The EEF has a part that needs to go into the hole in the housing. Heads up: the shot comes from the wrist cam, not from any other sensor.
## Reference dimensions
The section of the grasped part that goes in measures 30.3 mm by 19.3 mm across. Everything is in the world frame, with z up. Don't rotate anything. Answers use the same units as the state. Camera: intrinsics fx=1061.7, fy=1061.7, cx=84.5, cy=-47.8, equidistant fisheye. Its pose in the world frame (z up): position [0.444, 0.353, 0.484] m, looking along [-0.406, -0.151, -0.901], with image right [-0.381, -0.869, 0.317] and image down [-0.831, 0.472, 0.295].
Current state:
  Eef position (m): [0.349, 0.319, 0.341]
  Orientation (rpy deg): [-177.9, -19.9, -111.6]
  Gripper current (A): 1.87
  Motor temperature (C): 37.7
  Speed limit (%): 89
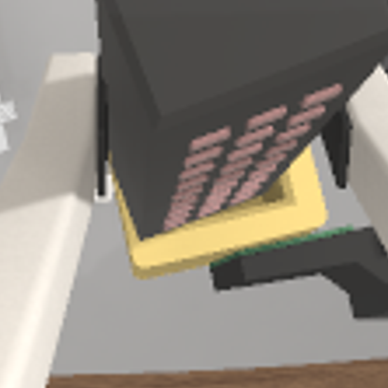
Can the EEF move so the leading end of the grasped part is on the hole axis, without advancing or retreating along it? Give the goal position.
[0.349, 0.310, 0.341]
